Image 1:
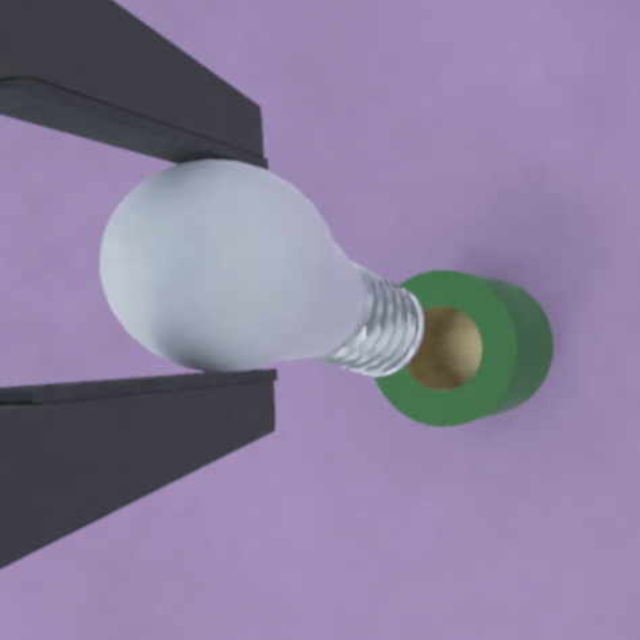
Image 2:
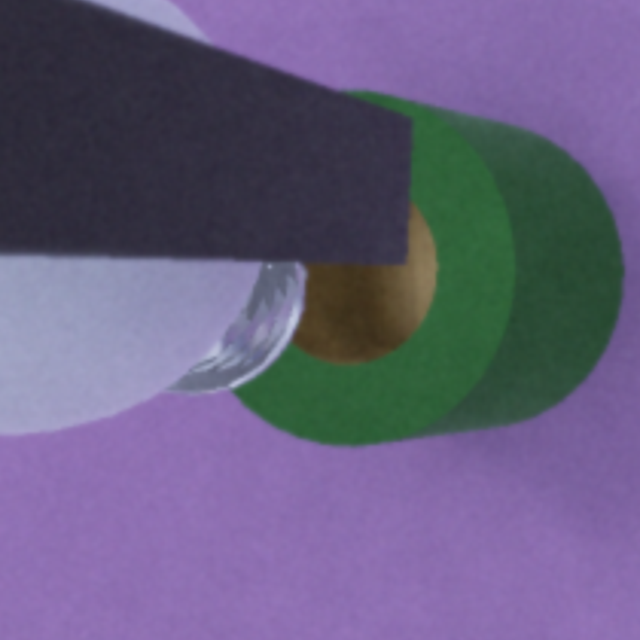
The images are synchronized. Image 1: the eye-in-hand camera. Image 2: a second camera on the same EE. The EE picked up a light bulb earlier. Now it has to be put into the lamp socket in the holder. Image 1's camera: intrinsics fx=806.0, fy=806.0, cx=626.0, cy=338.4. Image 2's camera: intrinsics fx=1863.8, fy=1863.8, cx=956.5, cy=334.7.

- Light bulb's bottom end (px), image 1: [386, 331]
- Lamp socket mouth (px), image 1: [441, 348]
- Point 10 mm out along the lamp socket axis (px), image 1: [416, 349]
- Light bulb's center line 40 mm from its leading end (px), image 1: [139, 232]
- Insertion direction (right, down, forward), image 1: [0.18, -0.01, 0.98]
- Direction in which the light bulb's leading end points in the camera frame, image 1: [0.35, 0.24, 0.91]
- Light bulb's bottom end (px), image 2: [198, 292]
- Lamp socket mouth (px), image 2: [347, 268]
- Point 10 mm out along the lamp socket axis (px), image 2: [277, 264]
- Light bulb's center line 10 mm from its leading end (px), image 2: [146, 263]
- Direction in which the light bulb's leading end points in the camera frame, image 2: [-0.09, 0.15, 0.99]
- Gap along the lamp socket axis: 24.2 mm
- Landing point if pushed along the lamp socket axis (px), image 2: [380, 296]
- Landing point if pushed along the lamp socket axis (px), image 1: [451, 331]
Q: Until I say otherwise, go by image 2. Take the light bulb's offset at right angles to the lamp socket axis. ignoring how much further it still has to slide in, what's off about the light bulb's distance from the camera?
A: it's too close
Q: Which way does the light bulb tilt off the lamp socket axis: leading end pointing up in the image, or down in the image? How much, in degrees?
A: Down, 10°
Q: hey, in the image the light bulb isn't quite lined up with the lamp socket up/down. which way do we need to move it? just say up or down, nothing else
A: up
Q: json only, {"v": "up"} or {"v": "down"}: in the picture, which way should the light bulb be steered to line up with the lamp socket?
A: {"v": "up"}
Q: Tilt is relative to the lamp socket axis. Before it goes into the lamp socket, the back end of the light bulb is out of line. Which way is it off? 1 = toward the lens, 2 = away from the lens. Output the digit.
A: 1
